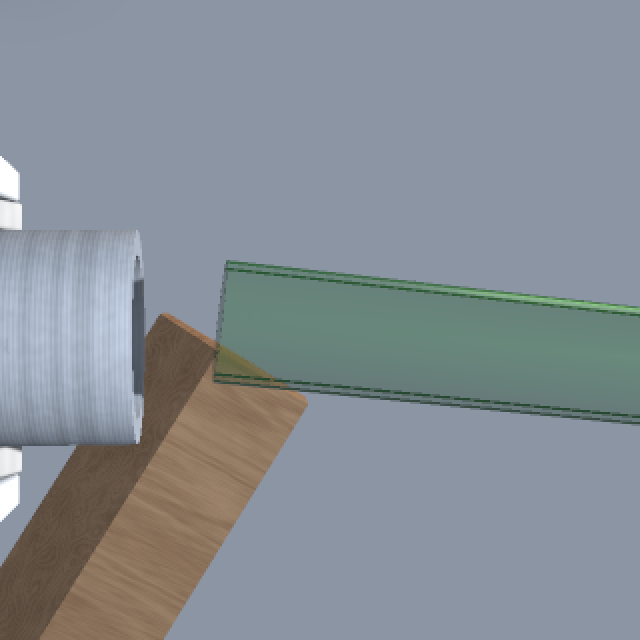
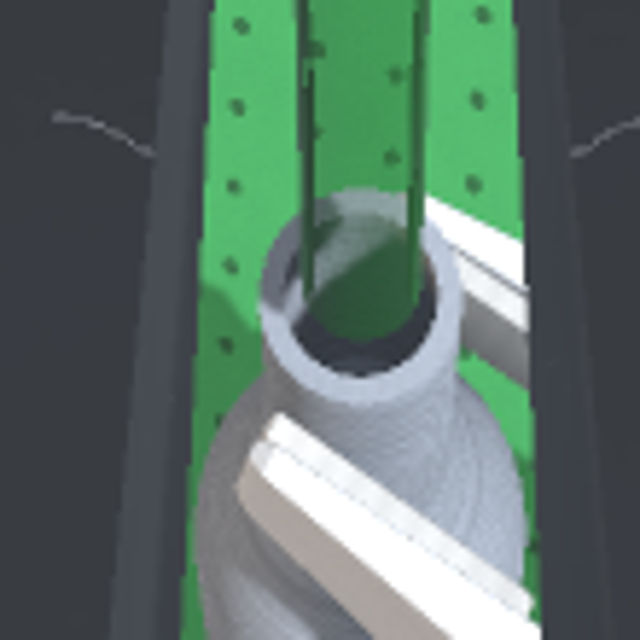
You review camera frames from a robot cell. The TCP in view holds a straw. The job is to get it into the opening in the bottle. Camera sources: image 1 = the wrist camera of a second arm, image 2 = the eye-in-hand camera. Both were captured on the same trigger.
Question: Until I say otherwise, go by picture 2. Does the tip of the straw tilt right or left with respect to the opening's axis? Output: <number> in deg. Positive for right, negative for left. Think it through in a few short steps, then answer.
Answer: Tip at (361, 279)
30 mm back along its center line: (362, 43)
If it were straight, that would be at (361, 98)
The difference has a component of 0.3 px right
At about 14.69 px/mm, that's 0.3 / 14.69 = 0.0 mm
Its tail end leans asin(0.0 / 30) = 0° that way
Answer: 0
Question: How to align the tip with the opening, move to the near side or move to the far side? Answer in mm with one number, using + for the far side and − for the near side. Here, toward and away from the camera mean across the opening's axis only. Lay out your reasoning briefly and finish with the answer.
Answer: Picture 2: tip at (361, 279), opening at (360, 292)
Picture 1: tip at (219, 321), opening at (137, 336)
Let g be the gap along the axis, d the offset away from picture 2's camera, and s the offset to the right in picture 2
s ≈ 0.0 mm
In picture 2 it looks 0.9 mm out along the axis: 0.36 g + 0.93 d = 0.9
In picture 1 it looks 5.9 mm out along the axis: 1.0 g + 0.03 d - 0.06 s = 5.9
Solving: g = 5.9 mm, d = -1.3 mm
Answer: 1.3
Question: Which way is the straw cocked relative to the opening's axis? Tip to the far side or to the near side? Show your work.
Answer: Tip at (361, 279)
30 mm back along its center line: (362, 43)
If it were straight, that would be at (361, 98)
The difference has a component of 57.2 px to the far side
At about 14.48 px/mm, that's 57.2 / 14.48 = 4.0 mm
Its tail end leans asin(4.0 / 30) = 8° that way, so its tip points to the near side
Answer: near side
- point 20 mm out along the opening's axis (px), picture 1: (408, 334)
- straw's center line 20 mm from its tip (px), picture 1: (483, 349)
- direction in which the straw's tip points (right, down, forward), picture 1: [-0.97, -0.11, -0.21]
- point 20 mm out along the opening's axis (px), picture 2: (360, 181)
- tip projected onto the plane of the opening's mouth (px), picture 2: (361, 310)
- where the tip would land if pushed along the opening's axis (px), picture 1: (137, 322)
